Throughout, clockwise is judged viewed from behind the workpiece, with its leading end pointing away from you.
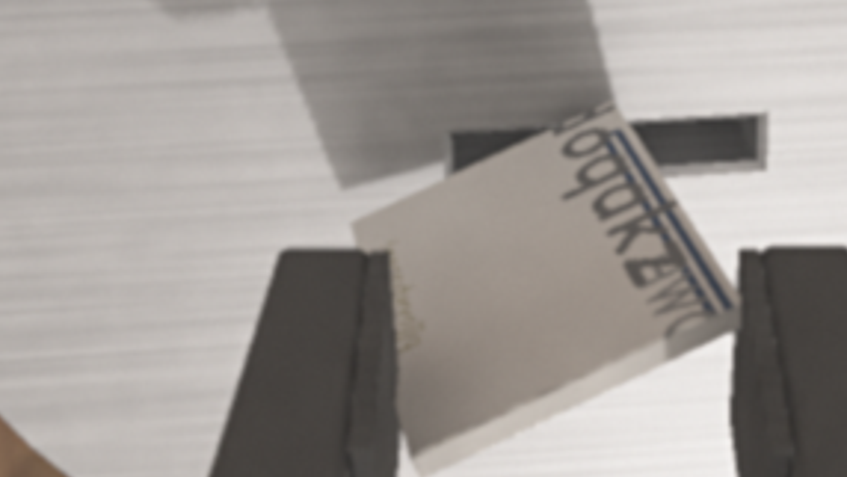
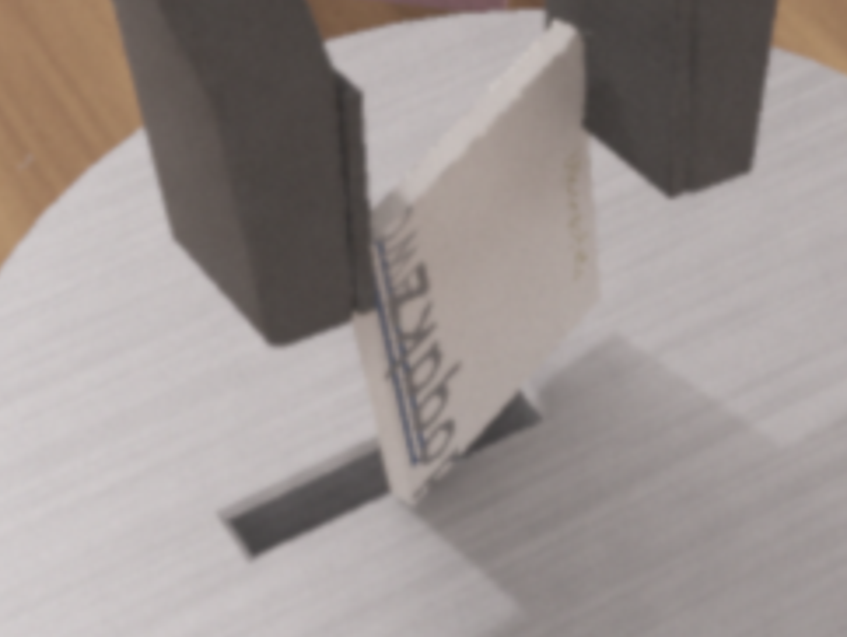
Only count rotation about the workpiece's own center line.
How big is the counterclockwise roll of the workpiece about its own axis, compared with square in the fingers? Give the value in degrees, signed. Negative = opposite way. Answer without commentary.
20
